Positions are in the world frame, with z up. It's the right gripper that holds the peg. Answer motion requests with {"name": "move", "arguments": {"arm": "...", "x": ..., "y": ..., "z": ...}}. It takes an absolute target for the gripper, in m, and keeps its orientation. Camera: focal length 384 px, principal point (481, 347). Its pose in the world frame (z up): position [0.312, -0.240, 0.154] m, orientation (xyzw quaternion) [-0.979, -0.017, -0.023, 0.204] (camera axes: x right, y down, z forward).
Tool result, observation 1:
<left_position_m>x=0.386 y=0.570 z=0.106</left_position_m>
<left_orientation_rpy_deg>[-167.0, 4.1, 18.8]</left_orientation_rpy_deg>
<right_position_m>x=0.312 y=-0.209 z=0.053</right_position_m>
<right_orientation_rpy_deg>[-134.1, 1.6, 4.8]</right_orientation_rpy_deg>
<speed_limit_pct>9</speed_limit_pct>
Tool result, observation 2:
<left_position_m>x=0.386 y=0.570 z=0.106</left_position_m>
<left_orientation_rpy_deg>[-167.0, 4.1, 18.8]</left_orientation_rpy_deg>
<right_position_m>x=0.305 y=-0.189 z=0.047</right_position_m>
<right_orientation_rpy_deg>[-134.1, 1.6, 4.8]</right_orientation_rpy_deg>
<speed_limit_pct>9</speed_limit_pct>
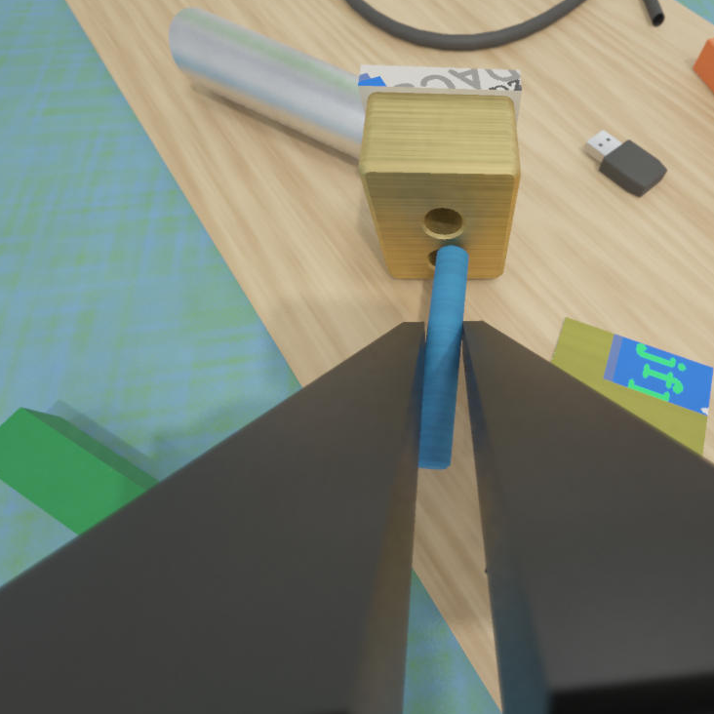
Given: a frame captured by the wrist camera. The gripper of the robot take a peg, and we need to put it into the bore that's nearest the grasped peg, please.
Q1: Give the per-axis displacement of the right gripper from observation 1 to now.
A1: x=-0.007 y=0.020 z=-0.006
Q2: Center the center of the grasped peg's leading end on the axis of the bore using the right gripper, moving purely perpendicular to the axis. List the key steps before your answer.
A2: Now at x=0.305 y=-0.189 z=0.047
Move by x=-0.003 y=0.000 z=-0.005
x: 0.305 - 0.003 = 0.302
y: -0.189 + 0.000 = -0.189
z: 0.047 - 0.005 = 0.042
Answer: {"name": "move", "arguments": {"arm": "right", "x": 0.302, "y": -0.189, "z": 0.042}}
